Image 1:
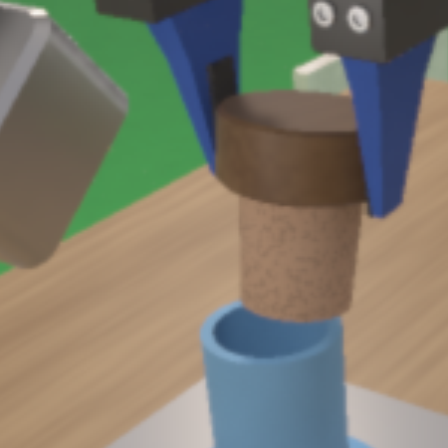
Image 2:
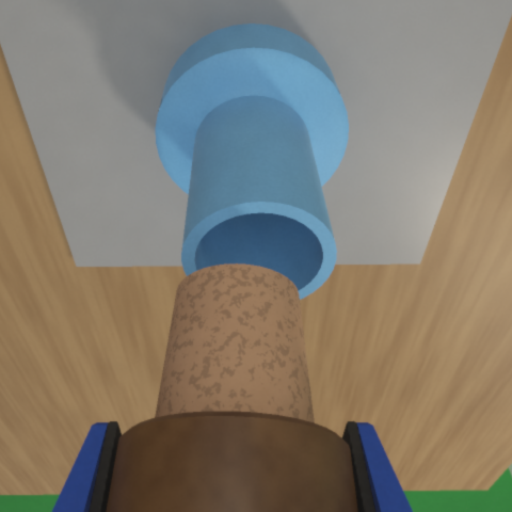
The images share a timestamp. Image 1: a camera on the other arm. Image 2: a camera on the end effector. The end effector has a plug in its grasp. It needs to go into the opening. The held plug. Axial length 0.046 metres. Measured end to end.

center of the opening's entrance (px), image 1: (271, 327)
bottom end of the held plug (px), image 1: (296, 300)
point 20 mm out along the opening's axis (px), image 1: (265, 253)
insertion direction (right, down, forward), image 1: [0.04, 0.84, 0.54]
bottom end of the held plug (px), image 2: (237, 297)
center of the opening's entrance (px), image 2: (258, 260)
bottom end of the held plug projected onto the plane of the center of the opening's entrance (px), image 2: (237, 273)
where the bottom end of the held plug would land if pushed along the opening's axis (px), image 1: (297, 325)
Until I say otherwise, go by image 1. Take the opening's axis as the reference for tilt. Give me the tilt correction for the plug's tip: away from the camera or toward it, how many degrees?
Away from the camera, 6°
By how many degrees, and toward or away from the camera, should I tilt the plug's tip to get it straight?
6 degrees, away from the camera.
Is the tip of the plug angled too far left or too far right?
Too far left
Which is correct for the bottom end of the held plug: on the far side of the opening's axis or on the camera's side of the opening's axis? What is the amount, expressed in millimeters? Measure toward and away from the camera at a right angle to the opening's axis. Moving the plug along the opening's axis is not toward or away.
0 mm
